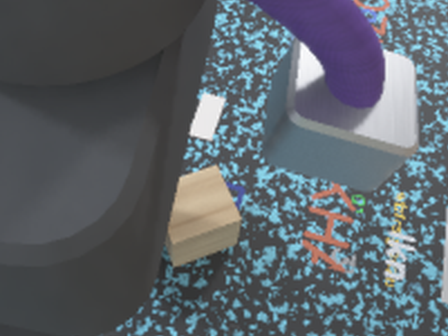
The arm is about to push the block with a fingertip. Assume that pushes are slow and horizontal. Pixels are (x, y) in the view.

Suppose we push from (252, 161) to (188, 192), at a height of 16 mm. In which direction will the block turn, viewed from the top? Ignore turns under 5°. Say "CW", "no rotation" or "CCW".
CCW
